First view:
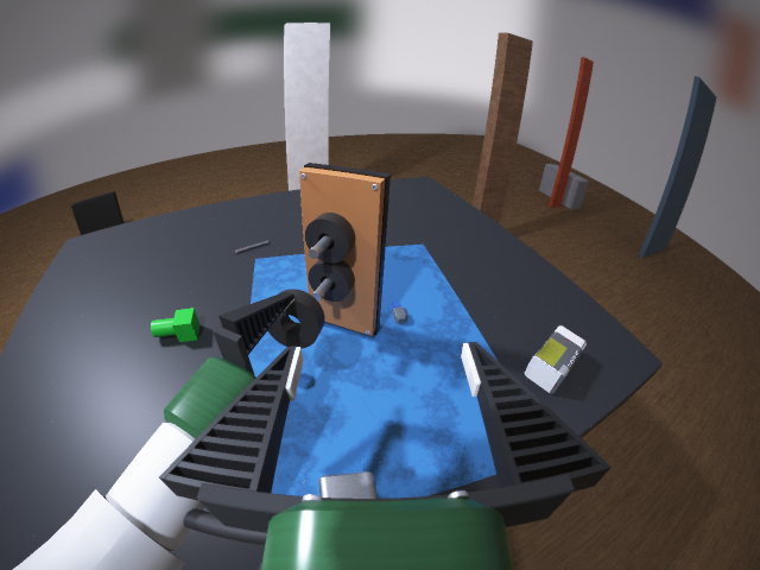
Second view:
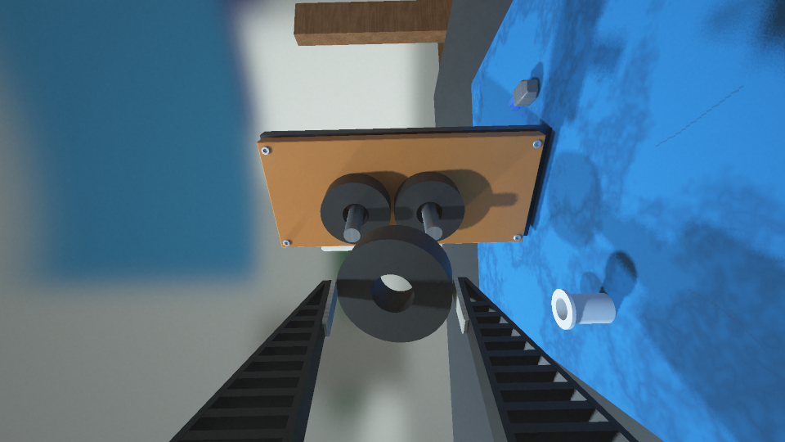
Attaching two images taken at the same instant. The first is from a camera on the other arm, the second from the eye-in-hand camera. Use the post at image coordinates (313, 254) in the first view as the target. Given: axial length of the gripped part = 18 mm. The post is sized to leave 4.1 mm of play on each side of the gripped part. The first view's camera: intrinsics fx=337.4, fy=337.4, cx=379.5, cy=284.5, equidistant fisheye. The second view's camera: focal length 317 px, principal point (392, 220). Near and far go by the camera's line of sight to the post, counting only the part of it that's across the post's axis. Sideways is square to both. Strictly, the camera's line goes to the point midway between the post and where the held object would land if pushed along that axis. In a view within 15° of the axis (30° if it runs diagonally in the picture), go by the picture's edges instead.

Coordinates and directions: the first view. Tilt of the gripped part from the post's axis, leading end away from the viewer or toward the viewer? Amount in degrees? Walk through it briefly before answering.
If it were straight, the gripped part would be seen about 53° from end-on
It's seen about 38° from end-on
Its rear end leans 53 - 38 = 15° toward the viewer, so its leading end points away from the viewer
Answer: Away, 15°
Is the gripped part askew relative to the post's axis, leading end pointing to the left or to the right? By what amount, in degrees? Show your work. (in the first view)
Leading end at (297, 314)
10 mm back along its center line: (293, 319)
If it were straight, that would be at (292, 321)
The difference has a component of 0.5 px to the right
At about 1.13 px/mm, that's 0.5 / 1.13 = 0.4 mm
Its rear end leans asin(0.4 / 10) = 2° that way, so its leading end points to the left
Answer: Left, 2°
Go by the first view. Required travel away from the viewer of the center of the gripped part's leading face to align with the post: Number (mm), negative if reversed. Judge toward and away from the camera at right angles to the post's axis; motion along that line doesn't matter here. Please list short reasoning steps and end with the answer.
The first view: leading end at (297, 314), post at (313, 254)
The second view: leading end at (398, 274), post at (351, 235)
Let g be the gap along the axis, d the offset away from the first view's camera, and s the offset to the right in the first view
s ≈ 27.0 mm
In the first view it looks 47.9 mm out along the axis: 0.69 g + 0.72 d - 0.04 s = 47.9
In the second view it looks 25.8 mm across the axis (right is positive): 0.92 d + 0.39 s = 25.8
Solving: g = 53.7 mm, d = 16.6 mm
Answer: -16.6
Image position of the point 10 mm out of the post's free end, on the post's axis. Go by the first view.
(308, 259)
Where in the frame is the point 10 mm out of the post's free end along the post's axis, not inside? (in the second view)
(350, 244)
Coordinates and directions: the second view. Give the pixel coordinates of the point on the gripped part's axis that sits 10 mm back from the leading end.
(395, 284)
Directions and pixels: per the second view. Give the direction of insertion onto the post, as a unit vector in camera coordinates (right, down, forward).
[-0.01, -0.50, 0.86]
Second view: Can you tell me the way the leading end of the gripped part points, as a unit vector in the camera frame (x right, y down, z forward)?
[0.18, -0.33, 0.93]
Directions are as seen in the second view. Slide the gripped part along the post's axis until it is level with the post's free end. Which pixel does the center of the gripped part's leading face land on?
(396, 218)
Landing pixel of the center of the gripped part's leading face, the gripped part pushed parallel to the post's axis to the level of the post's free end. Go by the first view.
(325, 281)
